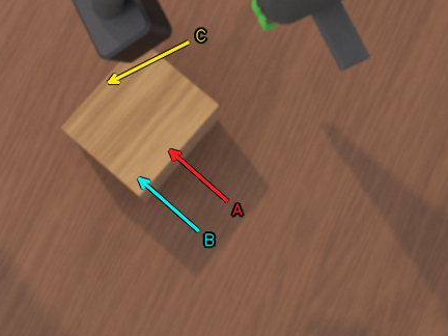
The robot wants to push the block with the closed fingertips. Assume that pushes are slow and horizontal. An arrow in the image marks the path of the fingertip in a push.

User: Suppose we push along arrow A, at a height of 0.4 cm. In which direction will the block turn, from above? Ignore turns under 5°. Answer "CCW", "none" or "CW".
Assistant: none
